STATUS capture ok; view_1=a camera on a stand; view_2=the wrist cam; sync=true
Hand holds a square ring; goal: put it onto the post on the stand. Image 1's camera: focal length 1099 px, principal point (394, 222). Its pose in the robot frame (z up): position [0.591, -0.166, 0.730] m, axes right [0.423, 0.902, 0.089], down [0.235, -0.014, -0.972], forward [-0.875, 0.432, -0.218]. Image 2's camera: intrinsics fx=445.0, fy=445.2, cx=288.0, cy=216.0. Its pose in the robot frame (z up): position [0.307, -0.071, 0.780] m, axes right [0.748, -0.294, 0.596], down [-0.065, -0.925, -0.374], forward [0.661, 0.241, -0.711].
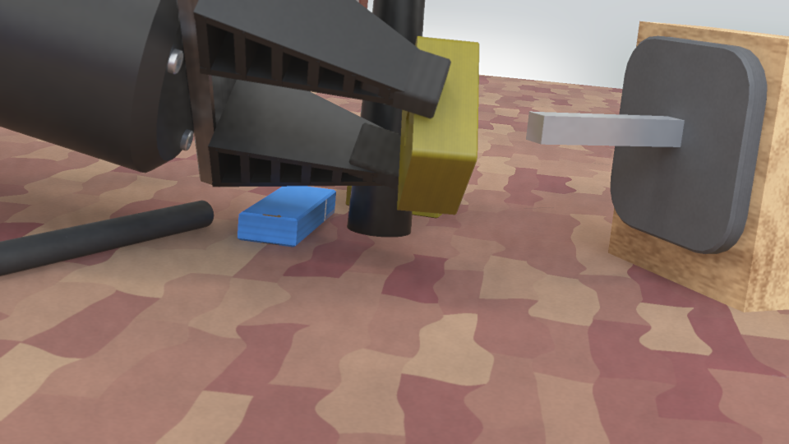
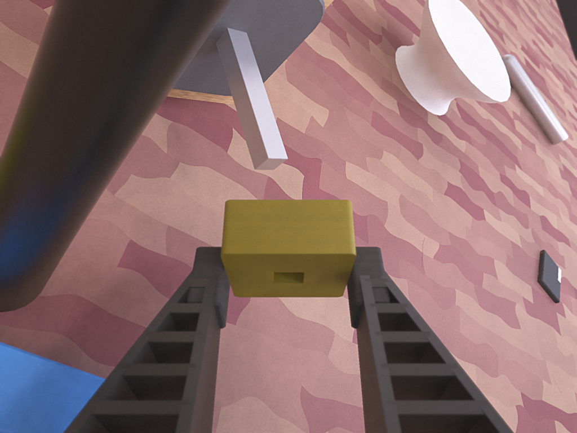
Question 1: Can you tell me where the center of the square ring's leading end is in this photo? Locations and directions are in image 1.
(467, 131)
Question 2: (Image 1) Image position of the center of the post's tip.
(535, 127)
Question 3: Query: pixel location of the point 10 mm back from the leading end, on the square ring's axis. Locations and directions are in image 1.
(422, 126)
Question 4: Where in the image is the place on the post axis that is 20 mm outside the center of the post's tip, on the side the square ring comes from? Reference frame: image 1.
(457, 125)
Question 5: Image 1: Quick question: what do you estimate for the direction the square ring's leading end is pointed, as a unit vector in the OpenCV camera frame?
[0.99, 0.09, 0.08]
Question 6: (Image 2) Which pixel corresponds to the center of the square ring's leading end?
(288, 228)
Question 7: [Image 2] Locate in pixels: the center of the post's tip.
(271, 164)
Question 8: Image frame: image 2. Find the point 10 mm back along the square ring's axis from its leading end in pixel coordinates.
(288, 264)
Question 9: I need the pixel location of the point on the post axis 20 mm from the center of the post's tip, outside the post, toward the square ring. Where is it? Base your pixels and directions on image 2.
(294, 235)
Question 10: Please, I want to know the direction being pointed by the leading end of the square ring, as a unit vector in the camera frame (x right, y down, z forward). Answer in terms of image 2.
[0.00, -0.88, 0.48]
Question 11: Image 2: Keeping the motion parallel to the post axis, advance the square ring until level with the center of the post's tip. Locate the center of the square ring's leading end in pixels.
(269, 166)
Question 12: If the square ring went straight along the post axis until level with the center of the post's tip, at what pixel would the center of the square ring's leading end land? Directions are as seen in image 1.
(534, 132)
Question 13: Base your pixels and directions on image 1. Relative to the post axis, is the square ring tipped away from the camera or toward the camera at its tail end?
away
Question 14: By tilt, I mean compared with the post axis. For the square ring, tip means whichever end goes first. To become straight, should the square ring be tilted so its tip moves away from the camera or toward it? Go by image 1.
It should be tilted so its tip moves away from the camera.
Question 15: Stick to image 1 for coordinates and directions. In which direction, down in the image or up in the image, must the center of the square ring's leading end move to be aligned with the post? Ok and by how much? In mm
up, 1.1 mm
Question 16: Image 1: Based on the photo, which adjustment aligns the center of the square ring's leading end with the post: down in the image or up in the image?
up
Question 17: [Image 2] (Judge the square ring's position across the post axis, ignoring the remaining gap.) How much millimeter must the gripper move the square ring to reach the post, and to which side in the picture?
0.7 mm to the right
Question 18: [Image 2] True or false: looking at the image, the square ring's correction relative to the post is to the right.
True
